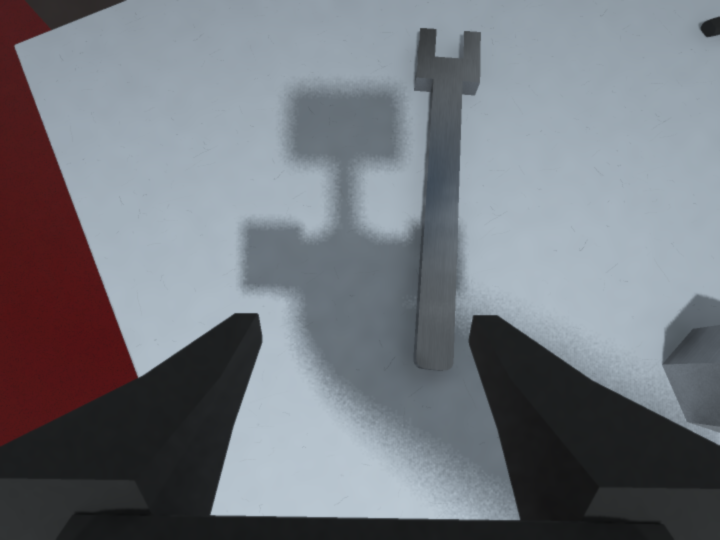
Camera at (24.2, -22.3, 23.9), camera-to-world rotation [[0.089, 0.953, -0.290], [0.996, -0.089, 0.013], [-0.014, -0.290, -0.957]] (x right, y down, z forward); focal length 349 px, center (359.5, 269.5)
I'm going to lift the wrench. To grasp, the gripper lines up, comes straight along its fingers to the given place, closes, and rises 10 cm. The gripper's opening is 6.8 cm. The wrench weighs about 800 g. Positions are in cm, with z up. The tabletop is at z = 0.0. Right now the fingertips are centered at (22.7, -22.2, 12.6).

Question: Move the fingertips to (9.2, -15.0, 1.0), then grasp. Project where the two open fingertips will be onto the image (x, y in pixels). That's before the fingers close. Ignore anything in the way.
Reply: (397, 159) and (487, 159)

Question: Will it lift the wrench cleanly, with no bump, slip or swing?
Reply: Yes

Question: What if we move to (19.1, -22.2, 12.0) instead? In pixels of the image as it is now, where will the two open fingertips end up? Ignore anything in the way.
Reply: (264, 230) and (448, 230)

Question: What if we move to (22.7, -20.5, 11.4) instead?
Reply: (317, 326) and (508, 327)
